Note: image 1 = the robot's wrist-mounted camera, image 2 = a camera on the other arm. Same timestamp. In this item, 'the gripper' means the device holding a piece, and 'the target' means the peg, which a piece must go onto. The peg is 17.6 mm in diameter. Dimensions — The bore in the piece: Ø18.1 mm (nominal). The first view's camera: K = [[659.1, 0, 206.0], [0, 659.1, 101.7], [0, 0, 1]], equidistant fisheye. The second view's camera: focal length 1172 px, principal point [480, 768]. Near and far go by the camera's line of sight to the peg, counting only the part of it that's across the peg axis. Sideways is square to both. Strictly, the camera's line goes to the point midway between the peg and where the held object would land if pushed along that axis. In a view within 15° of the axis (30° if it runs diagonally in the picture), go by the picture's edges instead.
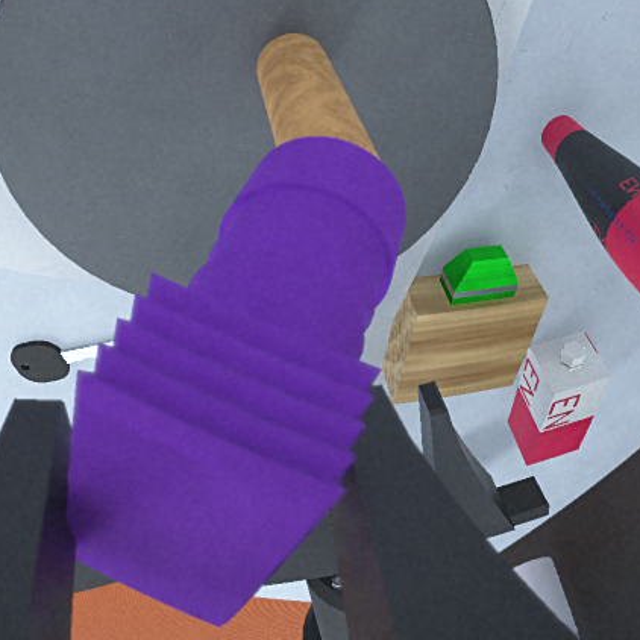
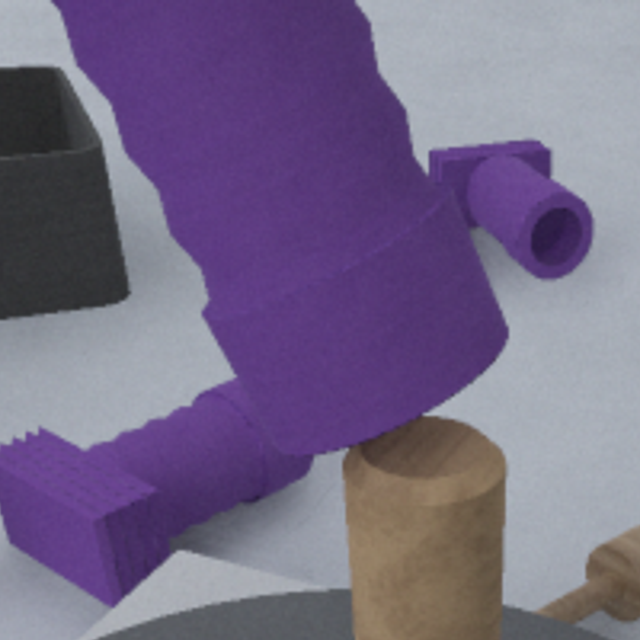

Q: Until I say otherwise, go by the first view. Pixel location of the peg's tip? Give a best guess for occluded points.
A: [340, 192]

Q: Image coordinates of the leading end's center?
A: [326, 207]

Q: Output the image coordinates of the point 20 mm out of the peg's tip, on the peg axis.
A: [367, 267]

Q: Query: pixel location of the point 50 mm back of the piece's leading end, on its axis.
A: [212, 447]

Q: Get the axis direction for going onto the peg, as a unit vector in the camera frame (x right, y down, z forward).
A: [-0.04, -0.45, 0.89]

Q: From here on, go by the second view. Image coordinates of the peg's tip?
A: [424, 446]

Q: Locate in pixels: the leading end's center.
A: [390, 387]

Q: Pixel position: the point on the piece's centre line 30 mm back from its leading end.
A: [243, 81]

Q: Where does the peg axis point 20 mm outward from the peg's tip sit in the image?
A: [420, 251]

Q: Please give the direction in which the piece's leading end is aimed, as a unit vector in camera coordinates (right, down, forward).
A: [0.40, 0.73, 0.56]

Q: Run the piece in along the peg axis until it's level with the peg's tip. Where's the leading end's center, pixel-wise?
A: [392, 437]

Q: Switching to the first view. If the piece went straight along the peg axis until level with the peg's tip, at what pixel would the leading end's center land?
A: [319, 188]

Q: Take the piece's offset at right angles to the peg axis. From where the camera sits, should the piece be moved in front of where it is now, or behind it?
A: behind

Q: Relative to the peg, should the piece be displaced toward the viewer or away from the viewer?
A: Away from the viewer

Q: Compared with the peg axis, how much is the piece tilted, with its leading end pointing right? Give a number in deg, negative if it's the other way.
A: 23

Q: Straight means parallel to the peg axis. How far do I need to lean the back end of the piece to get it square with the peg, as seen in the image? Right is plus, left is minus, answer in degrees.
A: 23°

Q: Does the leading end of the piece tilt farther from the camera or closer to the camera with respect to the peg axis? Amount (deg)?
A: Farther, 10°

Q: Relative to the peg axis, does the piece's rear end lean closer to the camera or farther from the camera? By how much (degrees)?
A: Closer, 10°

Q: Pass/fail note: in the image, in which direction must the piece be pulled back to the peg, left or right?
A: Right
